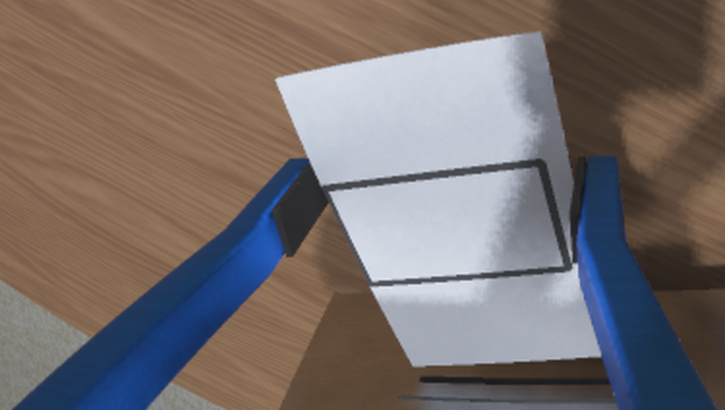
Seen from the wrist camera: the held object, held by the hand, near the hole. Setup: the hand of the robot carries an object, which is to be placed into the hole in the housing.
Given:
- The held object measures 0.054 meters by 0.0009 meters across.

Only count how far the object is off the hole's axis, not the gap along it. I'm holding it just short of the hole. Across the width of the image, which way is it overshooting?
To the left.

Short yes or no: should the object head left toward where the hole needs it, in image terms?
No

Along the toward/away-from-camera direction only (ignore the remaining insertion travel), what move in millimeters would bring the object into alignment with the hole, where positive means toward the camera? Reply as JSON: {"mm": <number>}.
{"mm": 1.7}

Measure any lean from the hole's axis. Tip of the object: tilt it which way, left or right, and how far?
6° to the left

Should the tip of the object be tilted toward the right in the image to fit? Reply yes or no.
no

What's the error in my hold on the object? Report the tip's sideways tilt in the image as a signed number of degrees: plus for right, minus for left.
6°

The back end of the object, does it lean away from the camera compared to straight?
No

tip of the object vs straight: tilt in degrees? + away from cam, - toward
+2°
